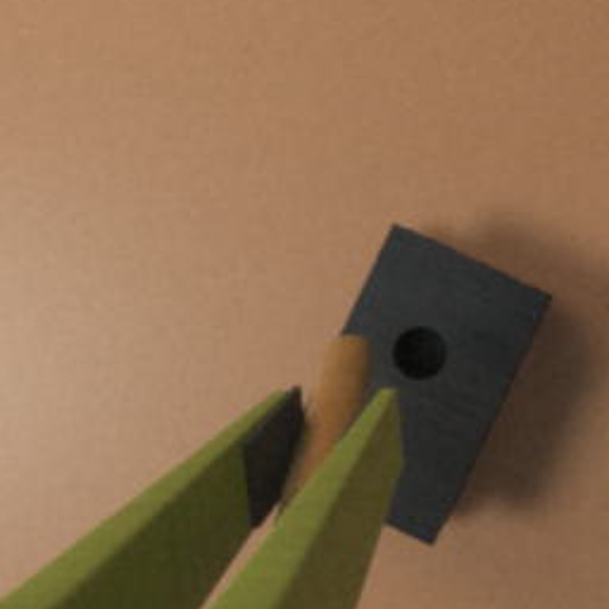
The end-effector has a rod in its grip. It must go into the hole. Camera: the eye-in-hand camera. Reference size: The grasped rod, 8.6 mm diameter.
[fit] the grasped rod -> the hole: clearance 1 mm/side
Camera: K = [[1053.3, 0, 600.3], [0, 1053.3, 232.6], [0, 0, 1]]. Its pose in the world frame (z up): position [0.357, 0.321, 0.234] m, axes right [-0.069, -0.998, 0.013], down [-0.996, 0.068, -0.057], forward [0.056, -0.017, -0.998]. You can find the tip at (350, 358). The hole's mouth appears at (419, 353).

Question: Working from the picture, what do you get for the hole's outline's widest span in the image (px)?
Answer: 55 px
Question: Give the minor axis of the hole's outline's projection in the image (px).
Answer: 54 px
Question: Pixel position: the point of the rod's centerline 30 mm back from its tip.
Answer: (330, 440)
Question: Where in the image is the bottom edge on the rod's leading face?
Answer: (350, 381)
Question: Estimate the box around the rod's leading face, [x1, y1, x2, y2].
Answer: [324, 335, 375, 381]
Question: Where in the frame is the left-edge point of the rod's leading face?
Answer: (324, 359)
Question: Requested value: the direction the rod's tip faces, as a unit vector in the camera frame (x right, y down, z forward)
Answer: [-0.13, -0.29, 0.95]
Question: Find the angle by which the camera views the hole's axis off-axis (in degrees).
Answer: 9.5 degrees
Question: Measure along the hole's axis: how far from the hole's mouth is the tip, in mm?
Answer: Unclear when looking along the axis: roughly 12 to 34 mm. A side view would help.
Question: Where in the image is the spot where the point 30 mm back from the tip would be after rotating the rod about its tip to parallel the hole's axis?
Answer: (303, 371)
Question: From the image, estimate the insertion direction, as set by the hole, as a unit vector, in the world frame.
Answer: [0.00, 0.00, -1.00]
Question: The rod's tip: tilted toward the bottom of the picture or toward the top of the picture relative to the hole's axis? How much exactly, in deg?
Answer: up, 20.0 degrees
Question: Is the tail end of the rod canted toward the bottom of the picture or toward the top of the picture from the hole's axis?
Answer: down
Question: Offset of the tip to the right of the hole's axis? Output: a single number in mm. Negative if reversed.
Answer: -8.7
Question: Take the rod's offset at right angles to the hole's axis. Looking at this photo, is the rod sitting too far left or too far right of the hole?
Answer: It's sitting too far left.
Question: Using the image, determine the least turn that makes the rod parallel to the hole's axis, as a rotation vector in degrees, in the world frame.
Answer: [-5, 20, 0]
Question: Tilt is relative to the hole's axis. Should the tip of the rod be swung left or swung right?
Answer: It should be swung right.
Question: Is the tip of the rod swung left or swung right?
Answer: It's swung left.
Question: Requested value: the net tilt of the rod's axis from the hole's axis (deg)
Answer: 21.1 degrees
